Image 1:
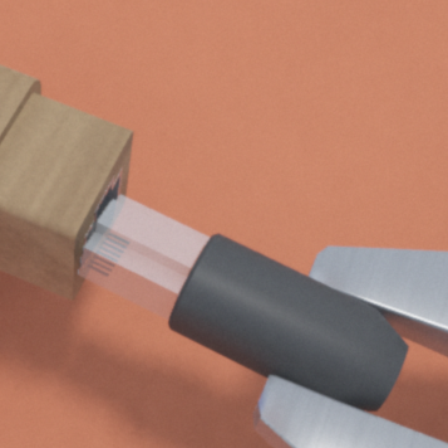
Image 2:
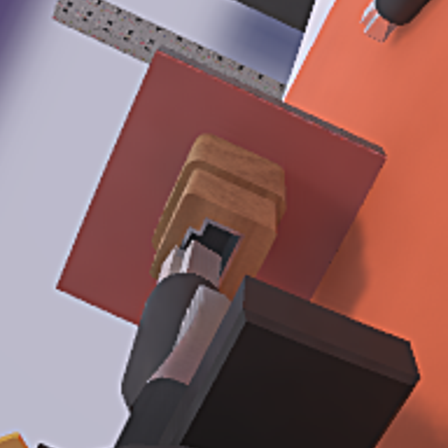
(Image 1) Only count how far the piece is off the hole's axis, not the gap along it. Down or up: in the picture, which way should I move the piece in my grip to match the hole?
up

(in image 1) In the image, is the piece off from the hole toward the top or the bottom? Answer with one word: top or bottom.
bottom

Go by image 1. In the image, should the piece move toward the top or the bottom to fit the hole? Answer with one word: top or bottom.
top

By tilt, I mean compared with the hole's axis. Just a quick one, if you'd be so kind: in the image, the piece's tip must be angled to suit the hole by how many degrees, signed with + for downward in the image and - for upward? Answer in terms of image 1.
+3.9°

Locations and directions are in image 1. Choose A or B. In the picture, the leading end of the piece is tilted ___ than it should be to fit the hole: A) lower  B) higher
B

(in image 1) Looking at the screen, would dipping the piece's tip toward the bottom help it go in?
Yes

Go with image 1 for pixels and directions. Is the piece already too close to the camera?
Yes

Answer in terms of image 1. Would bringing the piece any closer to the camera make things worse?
Yes
